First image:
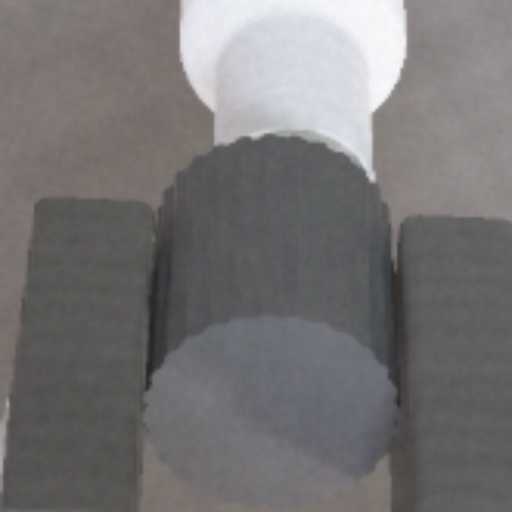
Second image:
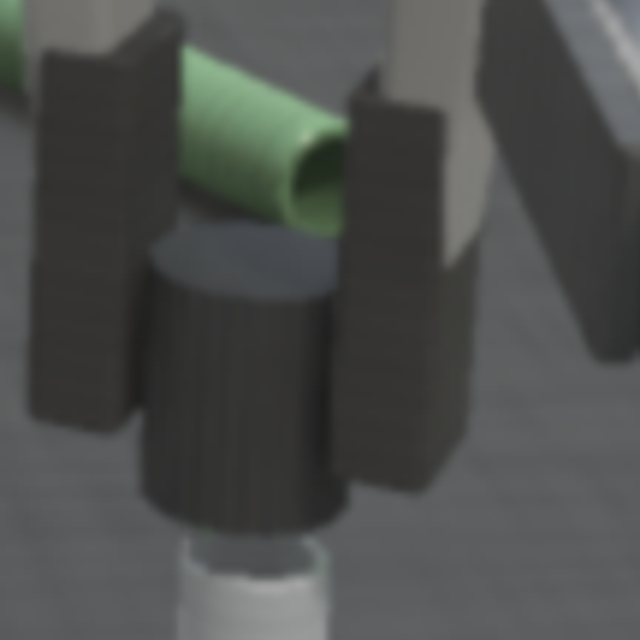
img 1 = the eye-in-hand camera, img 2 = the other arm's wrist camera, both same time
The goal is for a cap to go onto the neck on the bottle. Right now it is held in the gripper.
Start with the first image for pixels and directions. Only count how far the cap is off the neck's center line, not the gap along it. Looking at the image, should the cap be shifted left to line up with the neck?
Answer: No

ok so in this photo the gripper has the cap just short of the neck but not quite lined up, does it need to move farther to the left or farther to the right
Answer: farther to the right
